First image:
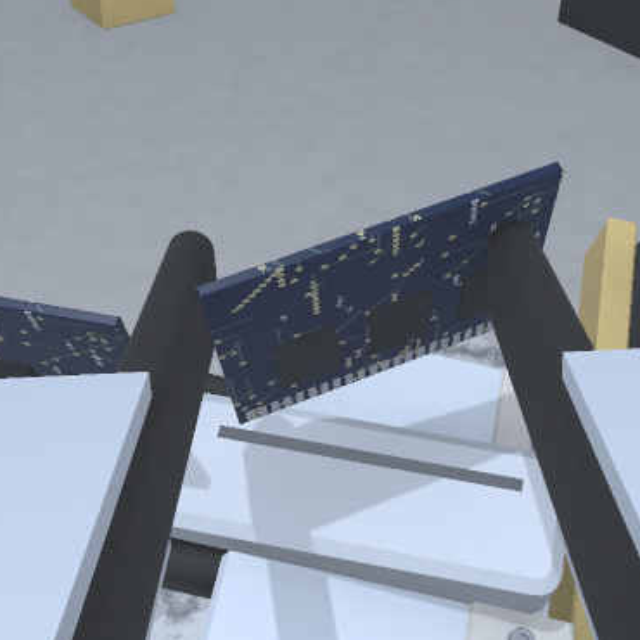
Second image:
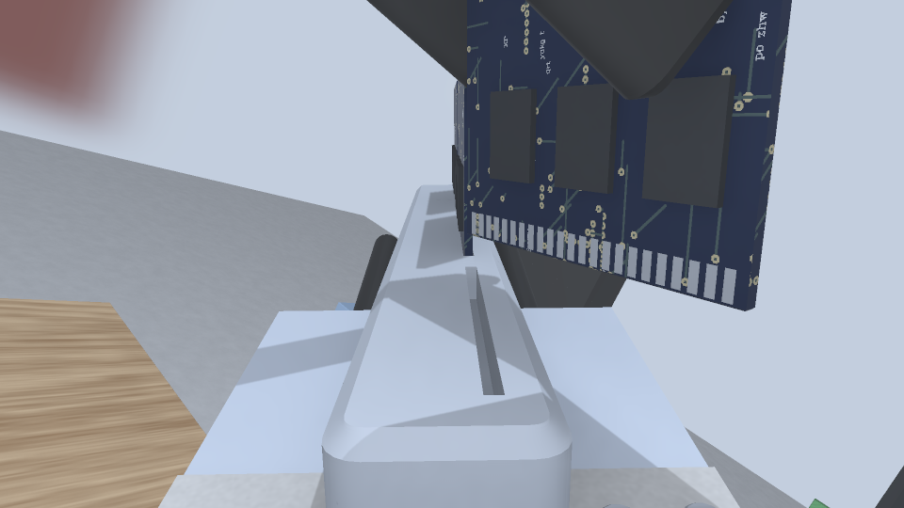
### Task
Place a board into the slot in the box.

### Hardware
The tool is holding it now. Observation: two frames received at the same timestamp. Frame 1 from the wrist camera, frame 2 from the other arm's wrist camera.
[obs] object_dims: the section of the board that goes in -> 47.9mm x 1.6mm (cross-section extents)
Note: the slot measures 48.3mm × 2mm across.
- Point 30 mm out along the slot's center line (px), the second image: x=479, y=81
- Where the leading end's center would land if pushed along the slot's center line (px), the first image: x=383, y=383
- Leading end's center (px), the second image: x=575, y=262
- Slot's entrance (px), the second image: x=478, y=311
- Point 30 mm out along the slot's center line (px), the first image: x=366, y=382
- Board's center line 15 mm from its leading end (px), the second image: x=580, y=148
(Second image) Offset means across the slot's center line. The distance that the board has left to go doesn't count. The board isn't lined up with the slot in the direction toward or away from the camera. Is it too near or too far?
Too far
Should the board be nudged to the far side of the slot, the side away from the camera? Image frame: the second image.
No
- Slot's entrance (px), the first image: x=368, y=457
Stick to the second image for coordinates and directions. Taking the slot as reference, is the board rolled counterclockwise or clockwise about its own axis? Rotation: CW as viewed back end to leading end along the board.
Counterclockwise
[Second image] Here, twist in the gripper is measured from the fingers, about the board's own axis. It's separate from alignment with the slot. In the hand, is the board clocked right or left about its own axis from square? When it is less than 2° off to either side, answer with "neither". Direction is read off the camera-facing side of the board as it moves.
Right
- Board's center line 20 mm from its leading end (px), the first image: x=384, y=308
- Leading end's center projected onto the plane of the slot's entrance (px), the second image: x=573, y=310
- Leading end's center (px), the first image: x=383, y=366
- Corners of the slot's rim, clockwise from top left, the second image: x=464, y=266, x=476, y=266, x=504, y=394, x=483, y=394
